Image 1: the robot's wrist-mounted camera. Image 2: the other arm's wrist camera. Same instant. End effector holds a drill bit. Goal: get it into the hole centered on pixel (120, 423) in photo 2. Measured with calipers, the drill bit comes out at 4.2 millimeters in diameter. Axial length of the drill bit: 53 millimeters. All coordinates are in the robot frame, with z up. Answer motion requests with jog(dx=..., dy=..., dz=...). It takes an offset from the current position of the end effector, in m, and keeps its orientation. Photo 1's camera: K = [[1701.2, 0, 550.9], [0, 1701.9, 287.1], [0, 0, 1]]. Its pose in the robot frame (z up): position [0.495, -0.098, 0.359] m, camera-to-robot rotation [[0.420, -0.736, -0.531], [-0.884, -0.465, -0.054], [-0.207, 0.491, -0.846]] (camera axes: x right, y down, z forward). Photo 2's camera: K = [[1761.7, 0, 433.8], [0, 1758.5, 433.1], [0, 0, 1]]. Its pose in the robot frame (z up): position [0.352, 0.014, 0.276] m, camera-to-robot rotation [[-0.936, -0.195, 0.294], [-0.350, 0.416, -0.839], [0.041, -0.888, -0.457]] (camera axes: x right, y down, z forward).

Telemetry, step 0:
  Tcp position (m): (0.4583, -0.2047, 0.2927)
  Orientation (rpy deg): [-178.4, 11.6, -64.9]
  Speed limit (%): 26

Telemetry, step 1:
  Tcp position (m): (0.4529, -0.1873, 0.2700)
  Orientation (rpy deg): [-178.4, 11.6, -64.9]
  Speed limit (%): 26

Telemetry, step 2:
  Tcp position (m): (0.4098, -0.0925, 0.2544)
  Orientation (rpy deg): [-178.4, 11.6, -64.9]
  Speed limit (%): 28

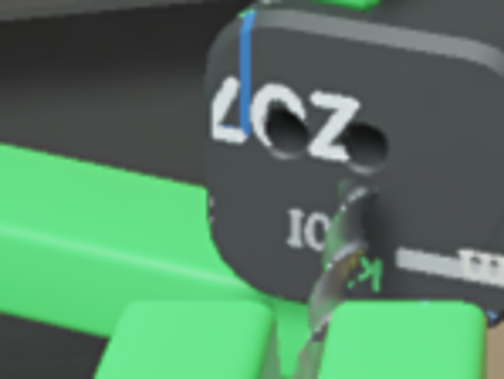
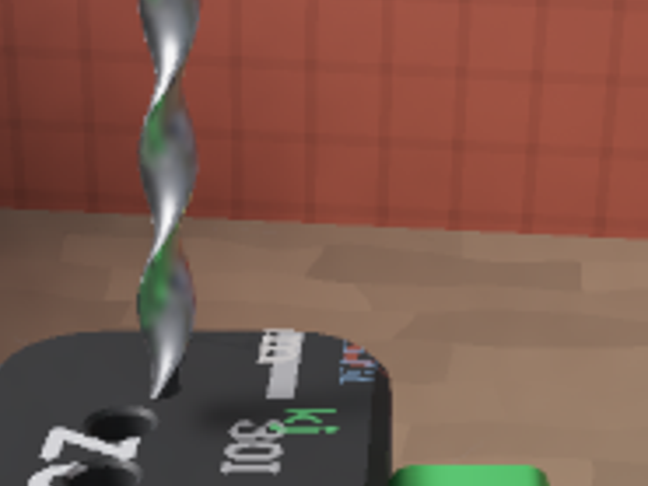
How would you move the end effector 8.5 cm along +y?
jog(dx=0.0000, dy=0.0850, dz=0.0000)
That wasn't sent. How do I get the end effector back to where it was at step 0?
jog(dx=0.0485, dy=-0.1122, dz=0.0383)
